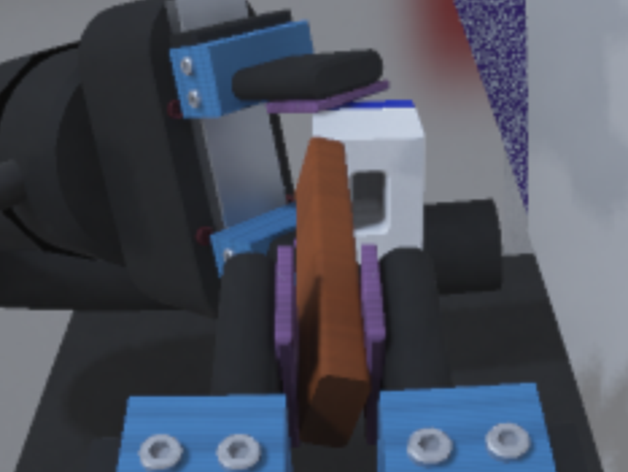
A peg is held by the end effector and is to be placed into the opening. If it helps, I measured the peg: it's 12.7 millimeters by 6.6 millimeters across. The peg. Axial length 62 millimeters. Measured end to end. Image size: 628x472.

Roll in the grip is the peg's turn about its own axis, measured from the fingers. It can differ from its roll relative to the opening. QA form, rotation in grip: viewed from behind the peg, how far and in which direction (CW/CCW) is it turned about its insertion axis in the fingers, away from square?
16.4° CW
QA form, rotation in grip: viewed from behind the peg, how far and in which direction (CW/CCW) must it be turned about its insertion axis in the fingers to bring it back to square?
16.4° CCW
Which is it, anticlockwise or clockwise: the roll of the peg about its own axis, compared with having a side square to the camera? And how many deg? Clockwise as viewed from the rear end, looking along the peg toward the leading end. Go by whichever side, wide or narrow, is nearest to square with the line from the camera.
clockwise, 17.5°
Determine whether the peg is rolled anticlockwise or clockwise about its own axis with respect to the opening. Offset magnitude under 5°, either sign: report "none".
clockwise
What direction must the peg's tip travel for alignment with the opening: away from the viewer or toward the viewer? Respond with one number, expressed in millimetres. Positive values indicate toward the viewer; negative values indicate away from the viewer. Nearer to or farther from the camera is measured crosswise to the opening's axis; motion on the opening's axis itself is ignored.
-13.4
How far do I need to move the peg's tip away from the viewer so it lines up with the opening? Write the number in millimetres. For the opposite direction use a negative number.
+13.4
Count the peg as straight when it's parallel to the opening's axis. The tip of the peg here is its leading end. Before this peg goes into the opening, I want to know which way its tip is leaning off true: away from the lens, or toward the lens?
Toward the lens
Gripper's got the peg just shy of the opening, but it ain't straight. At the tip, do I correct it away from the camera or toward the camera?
Away
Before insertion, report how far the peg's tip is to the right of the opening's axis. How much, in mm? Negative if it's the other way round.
-8.8
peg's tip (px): (320,168)
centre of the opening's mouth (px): (369,203)
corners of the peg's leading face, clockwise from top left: (311,134), (346,142), (328,200), (294,193)
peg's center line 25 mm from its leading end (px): (324,246)
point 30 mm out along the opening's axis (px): (380,277)
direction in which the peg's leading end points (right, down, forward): [-0.03, -0.51, 0.86]
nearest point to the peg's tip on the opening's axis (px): (373,228)
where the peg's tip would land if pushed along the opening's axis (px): (319,145)
